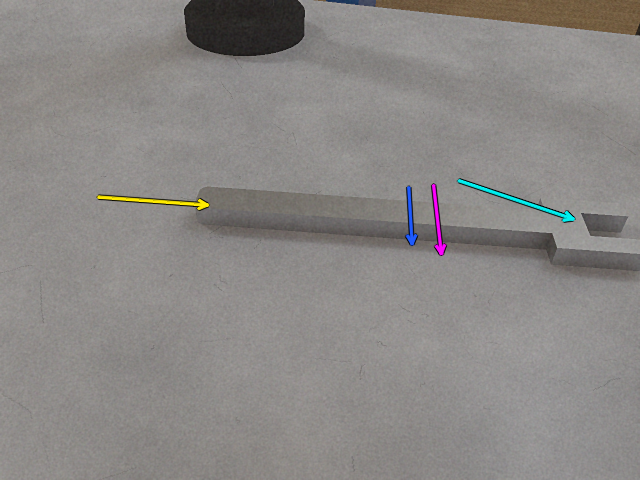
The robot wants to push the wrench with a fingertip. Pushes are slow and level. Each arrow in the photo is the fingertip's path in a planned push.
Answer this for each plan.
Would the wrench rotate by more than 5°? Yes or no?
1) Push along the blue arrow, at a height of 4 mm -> Yes
